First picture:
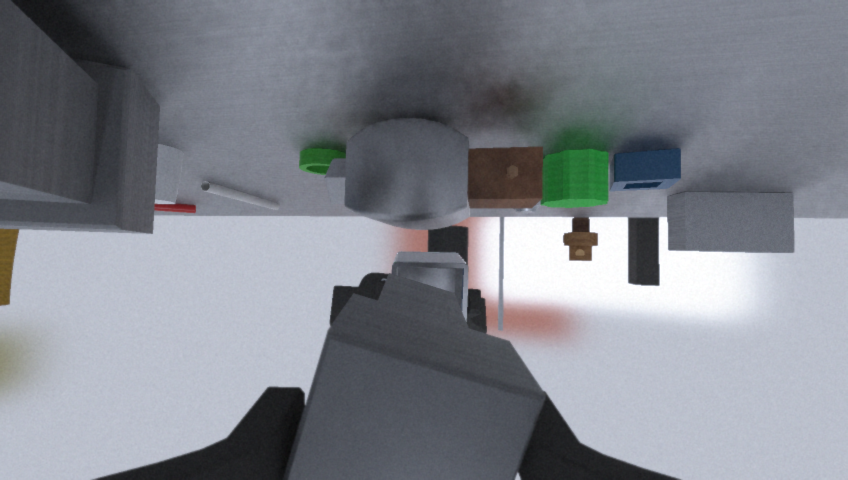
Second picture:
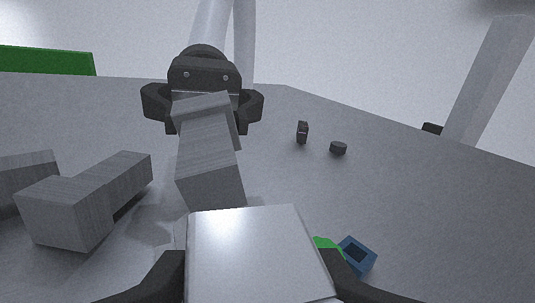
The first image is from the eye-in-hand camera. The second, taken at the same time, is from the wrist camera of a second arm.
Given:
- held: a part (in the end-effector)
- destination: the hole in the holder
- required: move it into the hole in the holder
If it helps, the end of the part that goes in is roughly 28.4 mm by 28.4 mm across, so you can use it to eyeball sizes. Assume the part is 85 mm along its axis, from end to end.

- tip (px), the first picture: (411, 314)
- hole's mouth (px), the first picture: (429, 300)
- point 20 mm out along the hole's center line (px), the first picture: (431, 312)
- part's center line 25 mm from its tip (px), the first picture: (410, 337)
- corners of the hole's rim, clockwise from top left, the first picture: (397, 267), (462, 269), (460, 331), (396, 330)
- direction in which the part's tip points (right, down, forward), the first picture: [-0.01, -0.10, 0.99]
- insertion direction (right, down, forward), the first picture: [-0.01, -0.10, 0.99]
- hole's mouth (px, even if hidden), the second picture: (241, 241)
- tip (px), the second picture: (214, 193)
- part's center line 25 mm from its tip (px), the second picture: (211, 163)
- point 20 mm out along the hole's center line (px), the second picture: (234, 203)
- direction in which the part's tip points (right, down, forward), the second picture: [0.25, 0.54, -0.80]
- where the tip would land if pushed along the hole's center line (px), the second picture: (218, 247)
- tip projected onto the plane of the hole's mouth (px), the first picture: (412, 296)

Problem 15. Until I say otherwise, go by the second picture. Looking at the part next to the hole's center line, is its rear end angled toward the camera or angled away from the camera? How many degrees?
0°

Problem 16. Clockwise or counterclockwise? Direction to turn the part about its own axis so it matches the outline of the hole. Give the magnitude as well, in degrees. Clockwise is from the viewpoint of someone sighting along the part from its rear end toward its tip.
16° counterclockwise

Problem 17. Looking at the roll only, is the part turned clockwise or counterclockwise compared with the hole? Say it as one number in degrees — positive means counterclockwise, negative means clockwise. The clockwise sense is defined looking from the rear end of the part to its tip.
-16

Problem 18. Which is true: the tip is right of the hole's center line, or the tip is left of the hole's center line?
left

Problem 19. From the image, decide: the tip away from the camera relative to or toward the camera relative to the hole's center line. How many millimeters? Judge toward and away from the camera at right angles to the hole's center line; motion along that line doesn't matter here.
1 mm away

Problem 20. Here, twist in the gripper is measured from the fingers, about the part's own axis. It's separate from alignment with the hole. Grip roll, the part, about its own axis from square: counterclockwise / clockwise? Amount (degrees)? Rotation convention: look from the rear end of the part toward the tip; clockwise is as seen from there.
16° clockwise
